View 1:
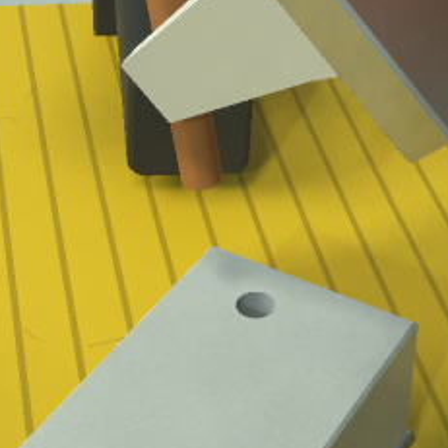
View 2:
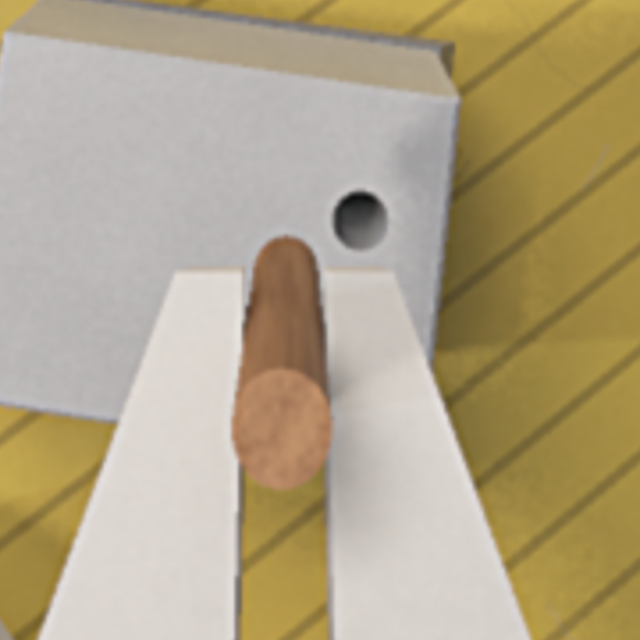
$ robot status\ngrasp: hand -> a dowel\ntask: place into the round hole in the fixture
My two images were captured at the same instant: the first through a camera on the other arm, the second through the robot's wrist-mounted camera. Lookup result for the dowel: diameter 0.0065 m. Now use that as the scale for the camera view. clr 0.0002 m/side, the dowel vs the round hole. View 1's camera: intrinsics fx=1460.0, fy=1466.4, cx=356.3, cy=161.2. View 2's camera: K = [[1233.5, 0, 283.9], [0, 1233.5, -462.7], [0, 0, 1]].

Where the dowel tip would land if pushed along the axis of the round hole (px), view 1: (203, 329)
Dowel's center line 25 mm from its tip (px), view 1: (176, 39)
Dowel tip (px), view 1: (202, 178)
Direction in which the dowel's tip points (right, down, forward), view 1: [0.10, 0.83, 0.55]
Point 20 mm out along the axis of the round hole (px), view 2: (371, 288)
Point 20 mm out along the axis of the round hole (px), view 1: (257, 214)
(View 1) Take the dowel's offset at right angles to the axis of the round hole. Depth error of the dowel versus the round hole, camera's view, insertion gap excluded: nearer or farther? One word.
nearer
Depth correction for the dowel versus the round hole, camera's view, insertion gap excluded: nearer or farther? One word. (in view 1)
farther
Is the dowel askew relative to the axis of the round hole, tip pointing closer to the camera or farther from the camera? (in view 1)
Closer
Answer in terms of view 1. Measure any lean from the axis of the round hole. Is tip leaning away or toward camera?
toward
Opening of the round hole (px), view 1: (255, 304)
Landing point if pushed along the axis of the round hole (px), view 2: (285, 169)
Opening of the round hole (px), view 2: (360, 220)
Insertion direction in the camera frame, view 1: [-0.06, 0.81, 0.59]
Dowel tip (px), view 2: (286, 272)
